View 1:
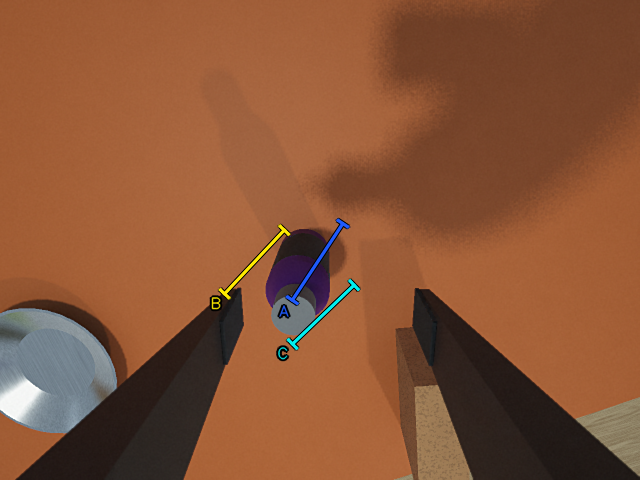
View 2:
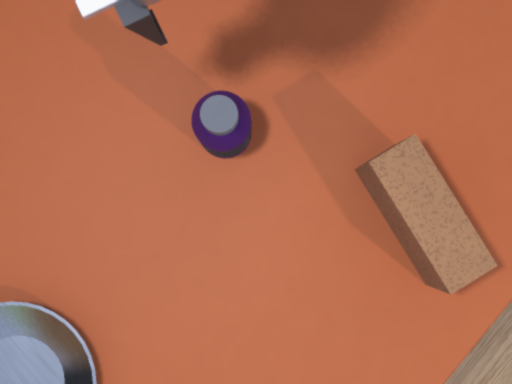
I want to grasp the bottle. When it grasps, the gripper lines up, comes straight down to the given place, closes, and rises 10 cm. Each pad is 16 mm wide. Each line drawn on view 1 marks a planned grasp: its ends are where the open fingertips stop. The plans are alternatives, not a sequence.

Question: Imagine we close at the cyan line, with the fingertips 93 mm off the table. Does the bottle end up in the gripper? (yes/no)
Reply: no

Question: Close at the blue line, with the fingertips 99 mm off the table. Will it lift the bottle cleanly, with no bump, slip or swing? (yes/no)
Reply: no

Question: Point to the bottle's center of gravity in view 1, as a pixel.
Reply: [300, 274]
